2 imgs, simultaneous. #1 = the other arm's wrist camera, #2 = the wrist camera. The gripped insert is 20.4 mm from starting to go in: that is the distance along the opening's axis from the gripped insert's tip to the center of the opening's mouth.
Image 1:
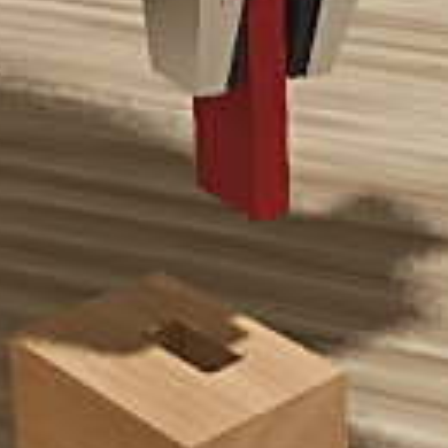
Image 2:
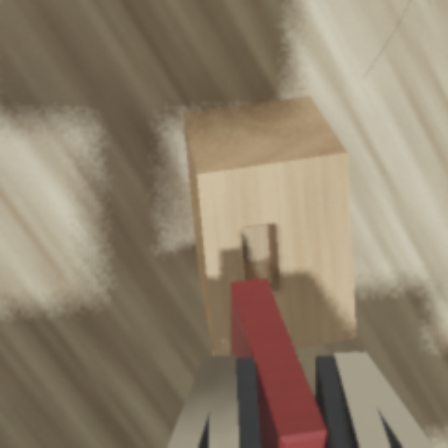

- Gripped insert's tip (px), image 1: (243, 200)
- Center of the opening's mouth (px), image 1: (193, 344)
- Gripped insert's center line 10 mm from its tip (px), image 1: (240, 128)
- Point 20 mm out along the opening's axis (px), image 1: (186, 204)
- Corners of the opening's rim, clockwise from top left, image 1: (142, 333), (178, 317), (246, 354), (208, 372)
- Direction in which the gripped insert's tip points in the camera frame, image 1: [0.06, 0.91, 0.40]
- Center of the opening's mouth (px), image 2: (261, 262)
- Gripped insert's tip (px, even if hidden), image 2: (248, 316)
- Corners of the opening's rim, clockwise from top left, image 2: (241, 230), (277, 224), (281, 292), (246, 298)
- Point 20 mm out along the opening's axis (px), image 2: (285, 335)
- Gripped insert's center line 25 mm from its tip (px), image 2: (288, 439)
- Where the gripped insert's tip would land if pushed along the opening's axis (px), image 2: (228, 243)
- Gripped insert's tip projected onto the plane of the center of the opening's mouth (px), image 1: (248, 342)
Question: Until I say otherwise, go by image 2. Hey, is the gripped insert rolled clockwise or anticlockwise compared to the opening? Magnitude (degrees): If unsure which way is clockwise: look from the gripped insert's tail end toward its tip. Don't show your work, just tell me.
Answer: Clockwise, 5 deg
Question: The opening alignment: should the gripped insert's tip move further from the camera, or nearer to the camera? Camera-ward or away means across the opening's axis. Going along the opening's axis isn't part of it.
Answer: Further
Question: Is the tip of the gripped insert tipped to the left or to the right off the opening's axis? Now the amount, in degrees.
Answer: Left, 2 deg
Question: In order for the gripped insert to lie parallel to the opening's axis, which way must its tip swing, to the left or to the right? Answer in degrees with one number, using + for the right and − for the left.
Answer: 2
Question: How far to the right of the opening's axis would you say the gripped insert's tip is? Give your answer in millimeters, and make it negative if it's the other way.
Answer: -4.5
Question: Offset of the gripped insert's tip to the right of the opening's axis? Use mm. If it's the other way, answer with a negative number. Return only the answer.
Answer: -4.5
